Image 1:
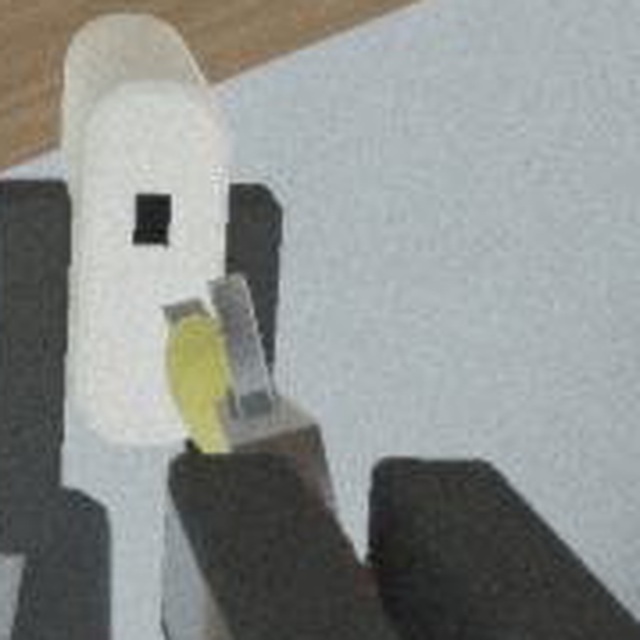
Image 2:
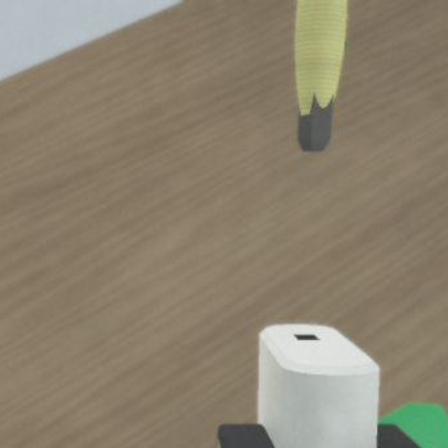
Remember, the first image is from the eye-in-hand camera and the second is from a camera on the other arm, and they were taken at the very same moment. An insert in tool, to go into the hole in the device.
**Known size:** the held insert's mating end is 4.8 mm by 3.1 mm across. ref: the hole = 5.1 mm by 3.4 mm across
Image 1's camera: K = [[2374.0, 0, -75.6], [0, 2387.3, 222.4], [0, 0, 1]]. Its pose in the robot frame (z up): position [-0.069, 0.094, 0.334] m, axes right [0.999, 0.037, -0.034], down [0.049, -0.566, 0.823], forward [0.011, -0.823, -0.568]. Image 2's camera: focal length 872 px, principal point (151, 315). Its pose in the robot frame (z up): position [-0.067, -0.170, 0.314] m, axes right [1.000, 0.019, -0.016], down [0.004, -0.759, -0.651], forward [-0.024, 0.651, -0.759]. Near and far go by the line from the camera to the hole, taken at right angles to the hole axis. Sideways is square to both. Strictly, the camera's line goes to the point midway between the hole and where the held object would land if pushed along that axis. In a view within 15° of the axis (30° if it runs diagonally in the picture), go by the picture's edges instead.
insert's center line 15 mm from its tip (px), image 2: (319, 47)
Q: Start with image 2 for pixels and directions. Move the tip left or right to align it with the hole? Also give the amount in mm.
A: left, 0.2 mm
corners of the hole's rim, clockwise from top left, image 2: (292, 334), (314, 334), (320, 340), (297, 340)
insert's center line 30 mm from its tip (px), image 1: (248, 439)
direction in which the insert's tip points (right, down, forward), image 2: [-0.04, 0.99, 0.12]
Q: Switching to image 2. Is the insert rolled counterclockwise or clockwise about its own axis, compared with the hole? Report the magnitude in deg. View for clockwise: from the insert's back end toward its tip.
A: counterclockwise, 15.7°
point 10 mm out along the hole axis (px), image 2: (307, 272)
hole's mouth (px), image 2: (306, 337)
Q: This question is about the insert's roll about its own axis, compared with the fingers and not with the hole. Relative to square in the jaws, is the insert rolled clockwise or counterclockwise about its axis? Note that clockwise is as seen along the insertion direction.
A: counterclockwise
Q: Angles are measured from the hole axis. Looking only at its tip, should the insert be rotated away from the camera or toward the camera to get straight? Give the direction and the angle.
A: Away from the camera, 2.5°
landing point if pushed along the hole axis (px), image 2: (307, 338)
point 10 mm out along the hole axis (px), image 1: (162, 249)
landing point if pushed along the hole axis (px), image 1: (152, 231)
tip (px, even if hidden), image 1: (184, 323)
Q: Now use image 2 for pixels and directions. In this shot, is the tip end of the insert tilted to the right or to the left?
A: It's tilted to the left.
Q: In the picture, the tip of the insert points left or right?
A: left
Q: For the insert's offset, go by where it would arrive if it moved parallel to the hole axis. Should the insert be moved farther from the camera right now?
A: Yes
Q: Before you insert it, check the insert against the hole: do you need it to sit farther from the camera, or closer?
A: Farther
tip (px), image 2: (313, 151)
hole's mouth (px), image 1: (152, 220)
